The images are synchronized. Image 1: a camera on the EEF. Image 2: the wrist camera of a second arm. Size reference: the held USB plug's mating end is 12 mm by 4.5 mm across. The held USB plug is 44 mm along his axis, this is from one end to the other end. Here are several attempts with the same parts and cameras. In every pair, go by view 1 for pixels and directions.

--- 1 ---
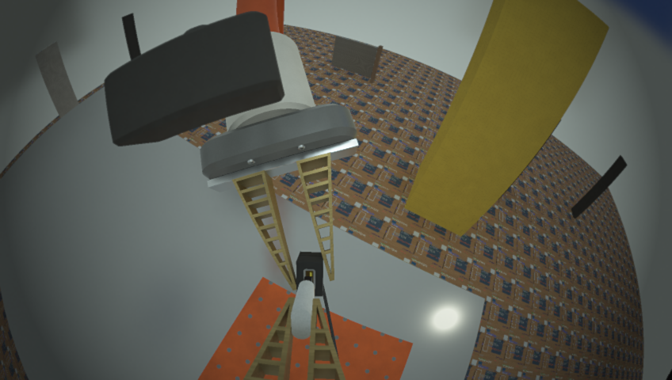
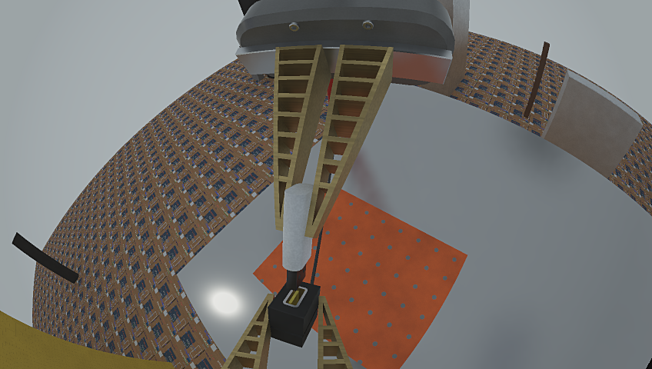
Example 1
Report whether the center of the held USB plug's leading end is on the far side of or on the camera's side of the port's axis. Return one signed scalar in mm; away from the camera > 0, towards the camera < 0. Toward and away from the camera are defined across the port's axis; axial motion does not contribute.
0

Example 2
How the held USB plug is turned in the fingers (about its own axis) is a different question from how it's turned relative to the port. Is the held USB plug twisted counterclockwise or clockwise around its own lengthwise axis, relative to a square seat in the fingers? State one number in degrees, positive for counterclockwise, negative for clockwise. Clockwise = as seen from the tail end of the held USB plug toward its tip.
0

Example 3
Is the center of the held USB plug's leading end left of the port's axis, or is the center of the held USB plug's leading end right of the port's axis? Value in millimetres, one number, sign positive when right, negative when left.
0

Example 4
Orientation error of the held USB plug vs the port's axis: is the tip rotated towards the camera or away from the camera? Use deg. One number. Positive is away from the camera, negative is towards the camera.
0

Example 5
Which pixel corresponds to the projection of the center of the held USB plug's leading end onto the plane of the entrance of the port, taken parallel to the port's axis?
(309, 279)

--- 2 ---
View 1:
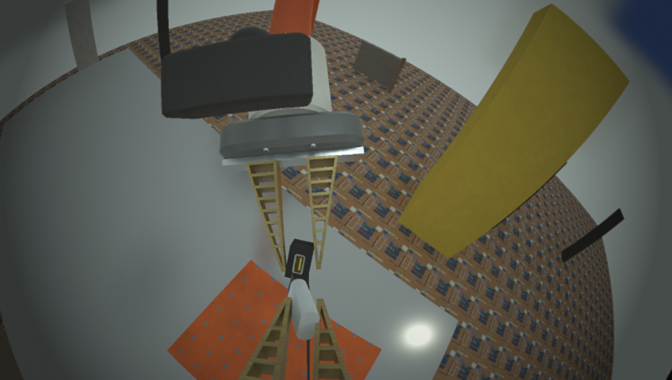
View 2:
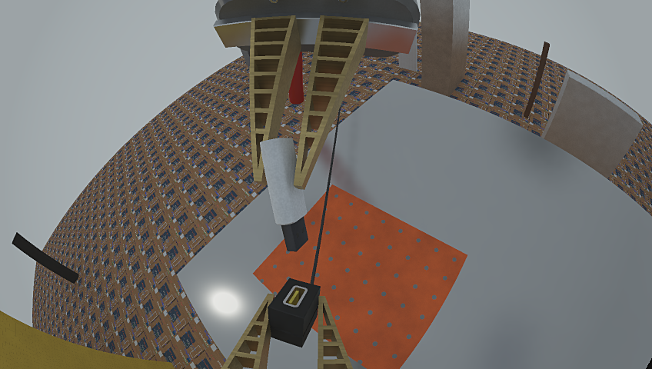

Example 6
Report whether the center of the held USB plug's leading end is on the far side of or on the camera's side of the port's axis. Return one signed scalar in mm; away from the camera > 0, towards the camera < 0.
1

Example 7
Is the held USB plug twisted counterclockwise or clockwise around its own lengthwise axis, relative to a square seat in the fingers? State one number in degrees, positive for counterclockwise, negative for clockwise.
-14

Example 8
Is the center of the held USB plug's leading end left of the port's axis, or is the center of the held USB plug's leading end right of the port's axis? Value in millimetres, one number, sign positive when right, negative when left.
1

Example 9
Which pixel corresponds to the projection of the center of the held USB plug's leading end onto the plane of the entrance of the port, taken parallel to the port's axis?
(298, 266)

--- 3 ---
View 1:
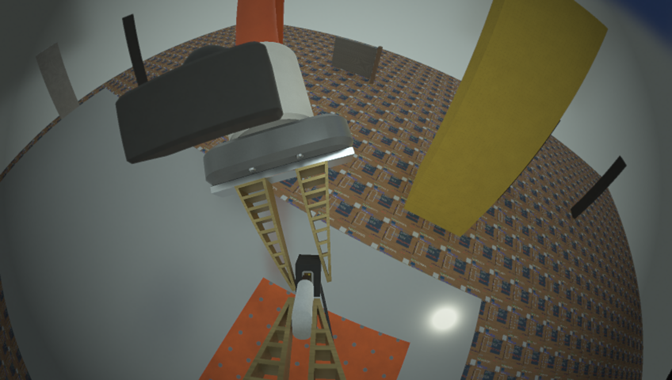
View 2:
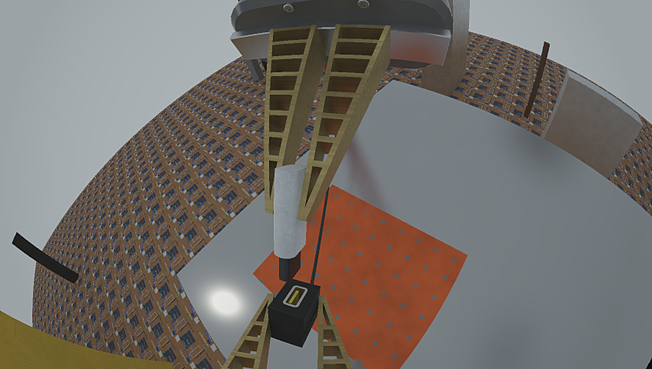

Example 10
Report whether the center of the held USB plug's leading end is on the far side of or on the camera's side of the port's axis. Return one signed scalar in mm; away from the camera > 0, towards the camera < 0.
-6

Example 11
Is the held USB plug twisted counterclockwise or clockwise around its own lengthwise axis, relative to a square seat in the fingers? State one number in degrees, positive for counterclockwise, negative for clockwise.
0

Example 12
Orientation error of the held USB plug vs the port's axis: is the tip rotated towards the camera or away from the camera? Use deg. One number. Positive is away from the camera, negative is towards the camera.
-2

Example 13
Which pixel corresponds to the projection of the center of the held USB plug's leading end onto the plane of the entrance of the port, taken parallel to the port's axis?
(308, 273)

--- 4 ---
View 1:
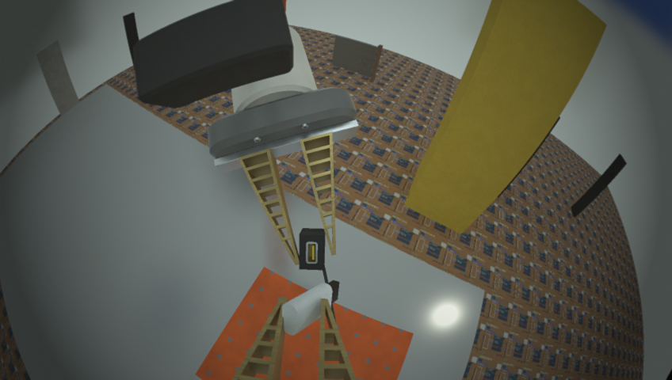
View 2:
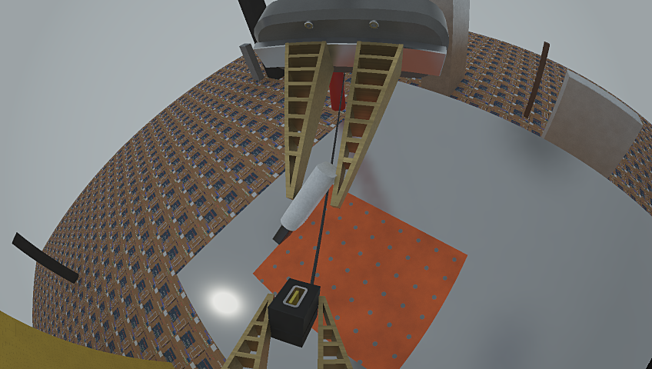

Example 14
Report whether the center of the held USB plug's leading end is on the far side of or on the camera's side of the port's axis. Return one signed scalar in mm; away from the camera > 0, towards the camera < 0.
16

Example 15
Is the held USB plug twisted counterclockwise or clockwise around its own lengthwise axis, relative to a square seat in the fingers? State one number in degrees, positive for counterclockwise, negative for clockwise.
-4

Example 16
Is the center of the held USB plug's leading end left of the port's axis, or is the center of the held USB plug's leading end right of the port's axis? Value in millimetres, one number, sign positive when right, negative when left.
16

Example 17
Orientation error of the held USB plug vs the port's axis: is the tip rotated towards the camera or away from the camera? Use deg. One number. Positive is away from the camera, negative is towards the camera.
1

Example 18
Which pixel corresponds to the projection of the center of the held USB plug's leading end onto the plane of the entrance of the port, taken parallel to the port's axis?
(334, 277)

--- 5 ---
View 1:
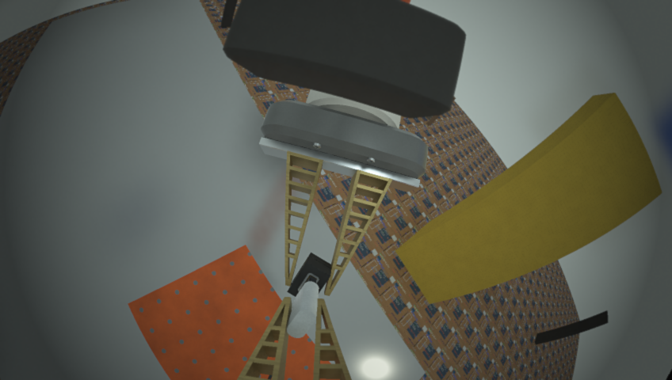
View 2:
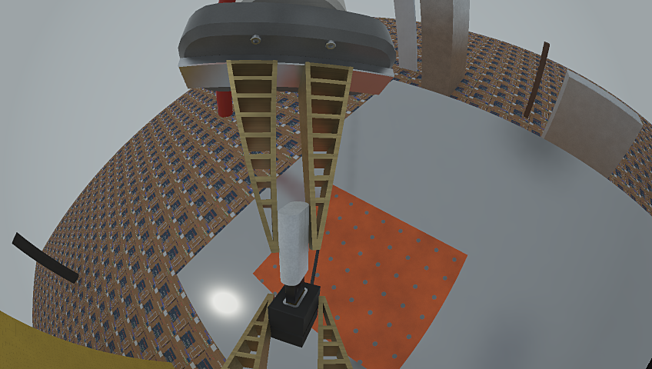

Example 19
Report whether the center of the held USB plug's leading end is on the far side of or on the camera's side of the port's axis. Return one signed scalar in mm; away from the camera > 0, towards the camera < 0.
0

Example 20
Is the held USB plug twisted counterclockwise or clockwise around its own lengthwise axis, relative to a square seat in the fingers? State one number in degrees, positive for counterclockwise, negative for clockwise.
-31

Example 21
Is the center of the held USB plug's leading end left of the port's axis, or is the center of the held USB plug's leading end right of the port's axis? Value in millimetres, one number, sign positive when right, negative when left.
0

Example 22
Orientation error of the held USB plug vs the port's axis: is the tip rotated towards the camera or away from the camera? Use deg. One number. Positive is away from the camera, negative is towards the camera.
-1

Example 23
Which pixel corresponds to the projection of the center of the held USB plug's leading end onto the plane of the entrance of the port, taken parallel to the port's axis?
(308, 284)
